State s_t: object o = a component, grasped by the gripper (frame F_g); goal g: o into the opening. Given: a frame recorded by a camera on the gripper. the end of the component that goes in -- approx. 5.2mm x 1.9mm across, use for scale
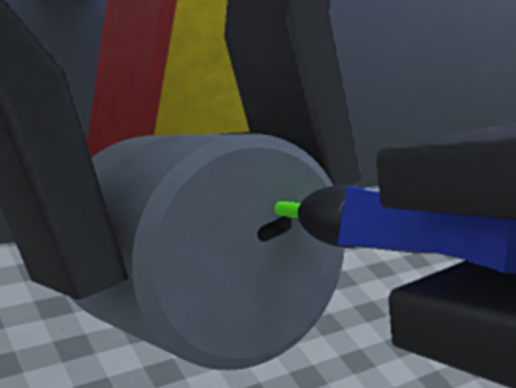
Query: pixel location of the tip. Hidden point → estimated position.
(289, 209)
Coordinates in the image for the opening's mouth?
(275, 228)
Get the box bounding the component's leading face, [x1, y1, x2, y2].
[273, 201, 303, 217]
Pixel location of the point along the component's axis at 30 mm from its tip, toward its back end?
(446, 229)
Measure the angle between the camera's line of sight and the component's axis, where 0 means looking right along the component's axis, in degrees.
37°
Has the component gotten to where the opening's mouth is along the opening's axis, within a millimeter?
yes
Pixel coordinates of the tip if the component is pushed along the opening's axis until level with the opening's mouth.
(287, 209)
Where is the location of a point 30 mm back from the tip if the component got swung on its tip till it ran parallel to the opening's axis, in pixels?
(430, 226)
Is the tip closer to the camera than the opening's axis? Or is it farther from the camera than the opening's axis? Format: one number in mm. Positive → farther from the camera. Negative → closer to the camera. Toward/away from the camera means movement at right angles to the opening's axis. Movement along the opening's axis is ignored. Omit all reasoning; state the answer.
+2
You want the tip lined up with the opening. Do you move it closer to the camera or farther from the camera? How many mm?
closer, 2 mm
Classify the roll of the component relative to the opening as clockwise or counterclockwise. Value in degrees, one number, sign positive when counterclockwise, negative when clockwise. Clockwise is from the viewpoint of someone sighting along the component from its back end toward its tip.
-29
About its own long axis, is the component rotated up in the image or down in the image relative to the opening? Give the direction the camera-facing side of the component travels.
up
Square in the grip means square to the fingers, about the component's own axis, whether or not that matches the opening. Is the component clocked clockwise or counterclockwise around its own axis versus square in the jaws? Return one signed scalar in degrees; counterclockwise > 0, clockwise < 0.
-18
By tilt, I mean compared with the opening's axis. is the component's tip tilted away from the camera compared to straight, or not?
no
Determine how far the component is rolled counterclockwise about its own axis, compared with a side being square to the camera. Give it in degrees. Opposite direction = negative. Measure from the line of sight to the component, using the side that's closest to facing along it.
-1
